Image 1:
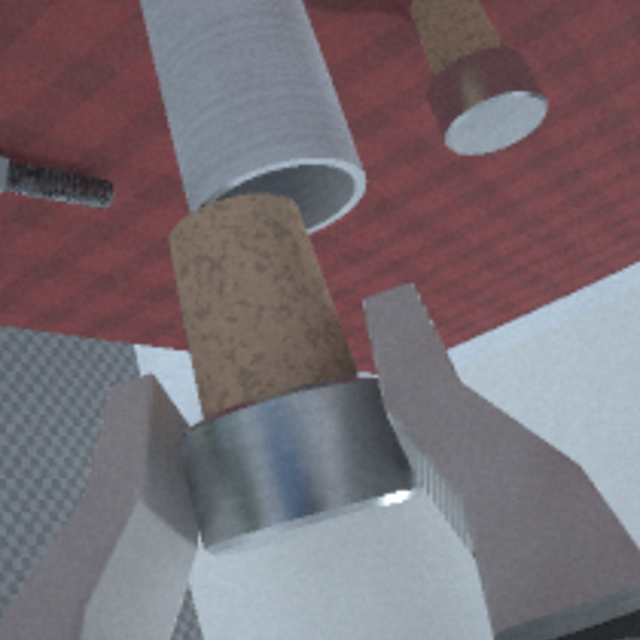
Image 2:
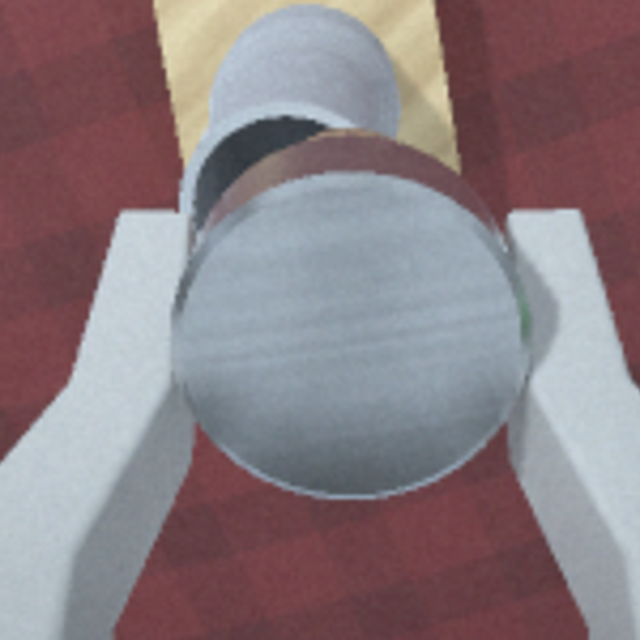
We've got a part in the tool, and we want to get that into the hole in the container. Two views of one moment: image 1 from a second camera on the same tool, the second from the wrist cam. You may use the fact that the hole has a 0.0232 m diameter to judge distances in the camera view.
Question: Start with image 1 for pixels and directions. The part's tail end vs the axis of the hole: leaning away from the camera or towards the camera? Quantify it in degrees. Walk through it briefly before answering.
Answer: If it were straight, the part would be seen about 65° from end-on
It's seen about 66° from end-on
Its tail end leans 66 - 65 = 1° away from the camera, so its leading end points towards the camera
Final answer: away, 1°
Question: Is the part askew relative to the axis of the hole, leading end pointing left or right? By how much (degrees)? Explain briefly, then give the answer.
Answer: Leading end at [234, 226]
30 mm back along its center line: [286, 418]
If it were straight, that would be at [285, 417]
The difference has a component of 0.6 px right
At about 7.23 px/mm, that's 0.6 / 7.23 = 0.1 mm
Its tail end leans asin(0.1 / 30) = 0° that way
Final answer: 0°
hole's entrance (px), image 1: [280, 206]
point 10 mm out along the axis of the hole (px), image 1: [298, 266]
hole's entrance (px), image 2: [286, 207]
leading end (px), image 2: [350, 207]
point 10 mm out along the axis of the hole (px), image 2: [282, 231]
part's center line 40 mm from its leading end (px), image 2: [350, 324]
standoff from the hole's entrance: 0.3 mm
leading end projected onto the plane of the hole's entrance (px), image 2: [350, 206]
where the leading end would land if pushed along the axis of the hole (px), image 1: [233, 224]
